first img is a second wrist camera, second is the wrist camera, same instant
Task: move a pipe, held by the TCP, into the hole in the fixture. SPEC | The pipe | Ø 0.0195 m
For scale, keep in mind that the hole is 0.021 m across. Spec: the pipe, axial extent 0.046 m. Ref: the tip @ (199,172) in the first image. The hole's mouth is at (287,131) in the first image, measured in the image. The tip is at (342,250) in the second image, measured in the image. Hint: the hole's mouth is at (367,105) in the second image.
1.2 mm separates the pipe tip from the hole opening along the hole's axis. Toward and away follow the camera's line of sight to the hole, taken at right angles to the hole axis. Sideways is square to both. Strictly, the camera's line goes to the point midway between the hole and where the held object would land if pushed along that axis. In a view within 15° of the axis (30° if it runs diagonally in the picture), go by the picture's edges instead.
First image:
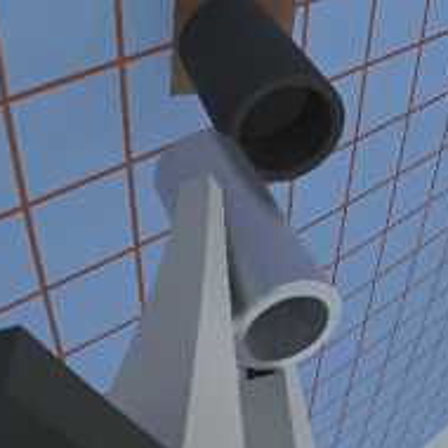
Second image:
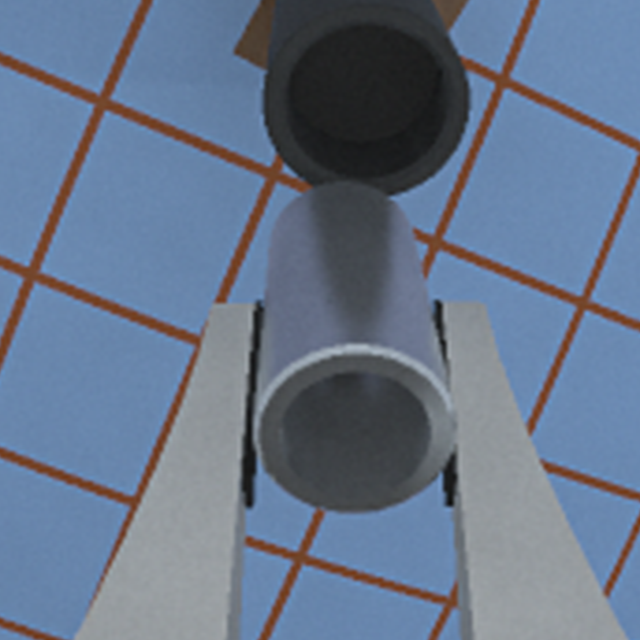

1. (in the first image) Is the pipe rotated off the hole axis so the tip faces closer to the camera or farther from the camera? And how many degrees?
farther, 0.2°
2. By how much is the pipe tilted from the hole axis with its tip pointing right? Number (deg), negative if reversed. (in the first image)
-3.1
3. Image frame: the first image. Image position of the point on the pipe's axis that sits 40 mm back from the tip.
(273,304)
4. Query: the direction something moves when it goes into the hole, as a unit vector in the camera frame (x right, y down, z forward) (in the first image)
[-0.29, -0.52, 0.80]
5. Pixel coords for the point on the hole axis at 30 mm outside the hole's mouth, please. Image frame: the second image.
(381,198)
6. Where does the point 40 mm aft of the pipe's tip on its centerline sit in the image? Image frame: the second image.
(353,405)
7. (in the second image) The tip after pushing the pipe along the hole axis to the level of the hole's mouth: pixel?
(342,246)
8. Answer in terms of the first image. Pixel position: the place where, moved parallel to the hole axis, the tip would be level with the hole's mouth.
(198,169)
